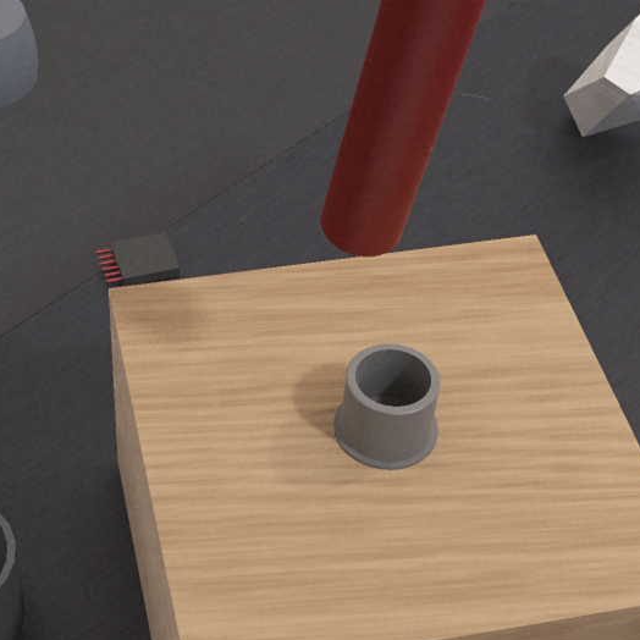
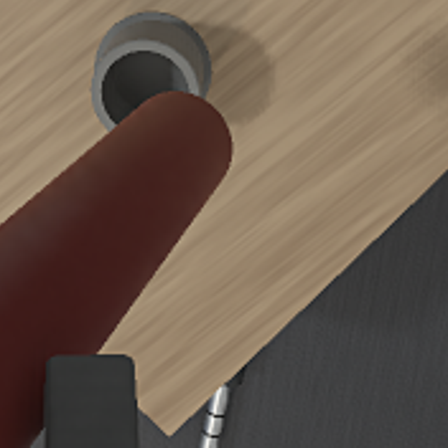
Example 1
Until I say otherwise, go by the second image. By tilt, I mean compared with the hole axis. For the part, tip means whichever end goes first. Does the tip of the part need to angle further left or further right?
Further left

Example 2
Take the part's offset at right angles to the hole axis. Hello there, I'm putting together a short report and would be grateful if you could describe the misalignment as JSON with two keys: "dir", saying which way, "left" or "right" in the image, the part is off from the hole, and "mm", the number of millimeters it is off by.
{"dir": "right", "mm": 10.1}

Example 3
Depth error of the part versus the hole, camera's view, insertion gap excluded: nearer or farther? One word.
nearer

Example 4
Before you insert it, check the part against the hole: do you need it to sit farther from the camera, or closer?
Farther

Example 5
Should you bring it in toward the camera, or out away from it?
Out away from it
